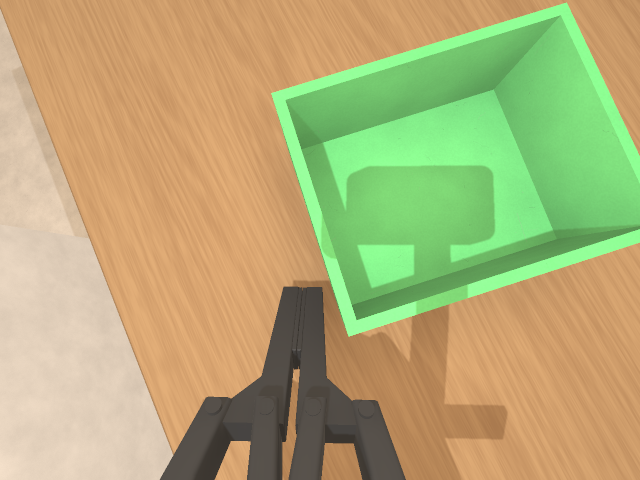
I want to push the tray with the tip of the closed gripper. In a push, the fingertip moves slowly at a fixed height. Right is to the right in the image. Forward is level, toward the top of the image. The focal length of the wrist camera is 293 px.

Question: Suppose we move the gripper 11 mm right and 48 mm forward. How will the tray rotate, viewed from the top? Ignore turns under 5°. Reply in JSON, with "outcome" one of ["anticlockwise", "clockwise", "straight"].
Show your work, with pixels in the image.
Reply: The push goes from [303, 296] to [328, 191].
In the image, it goes mostly up.
The center of mass is at [434, 184]. Projected to the push's height, it's at [427, 190].
The push's line passes left of the center of mass.
Pushing up, left of the center of mass, turns it clockwise.
Answer: {"outcome": "clockwise"}
